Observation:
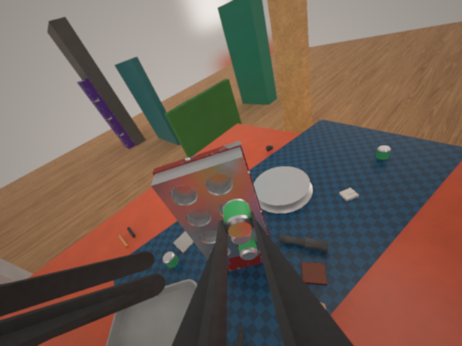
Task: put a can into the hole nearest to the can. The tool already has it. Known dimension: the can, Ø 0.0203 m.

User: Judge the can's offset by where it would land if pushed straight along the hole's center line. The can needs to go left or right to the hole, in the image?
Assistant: Left

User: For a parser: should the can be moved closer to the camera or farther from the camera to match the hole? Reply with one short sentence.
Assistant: It should be moved closer to the camera.

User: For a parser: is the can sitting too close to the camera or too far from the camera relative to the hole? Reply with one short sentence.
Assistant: It is too far from the camera.
